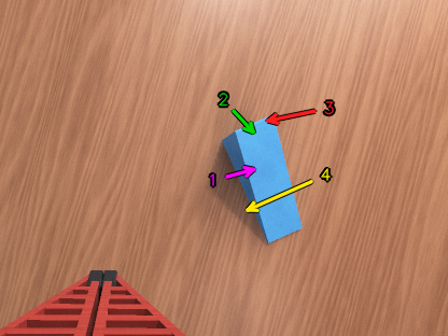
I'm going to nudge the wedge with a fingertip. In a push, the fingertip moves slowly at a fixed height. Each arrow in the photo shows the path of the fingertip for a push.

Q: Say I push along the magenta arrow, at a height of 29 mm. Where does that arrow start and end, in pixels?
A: From (226, 176) to (253, 169)

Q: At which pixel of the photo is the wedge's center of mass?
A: (260, 167)

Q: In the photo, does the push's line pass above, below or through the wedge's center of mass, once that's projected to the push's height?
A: Through it

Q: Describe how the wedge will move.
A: It slides along with almost no turn.
